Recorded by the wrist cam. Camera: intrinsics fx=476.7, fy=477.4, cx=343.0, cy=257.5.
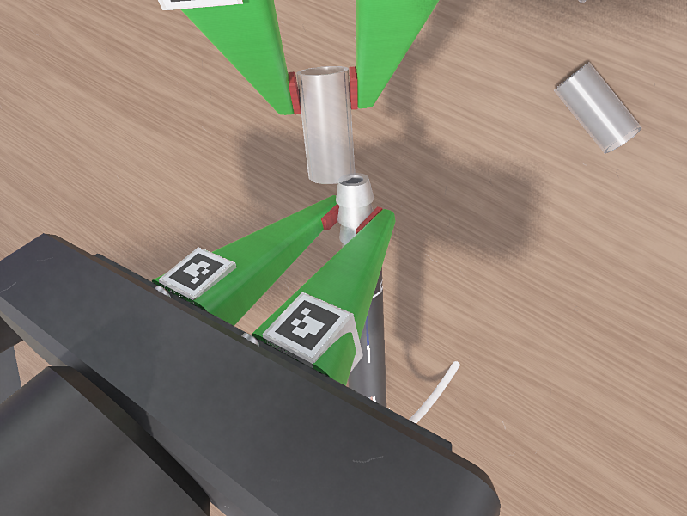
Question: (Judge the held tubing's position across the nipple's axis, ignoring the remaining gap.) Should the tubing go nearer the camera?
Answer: Yes

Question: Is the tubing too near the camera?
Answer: No

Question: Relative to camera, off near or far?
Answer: Far

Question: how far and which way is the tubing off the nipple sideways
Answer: 7.0 mm left

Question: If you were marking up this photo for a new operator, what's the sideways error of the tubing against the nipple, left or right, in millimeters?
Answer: Left, 7.0 mm

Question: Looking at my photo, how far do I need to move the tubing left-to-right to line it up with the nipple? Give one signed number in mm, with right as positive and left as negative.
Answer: +7.0 mm

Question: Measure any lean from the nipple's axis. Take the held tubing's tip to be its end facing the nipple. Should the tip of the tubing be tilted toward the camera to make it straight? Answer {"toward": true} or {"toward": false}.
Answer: {"toward": false}
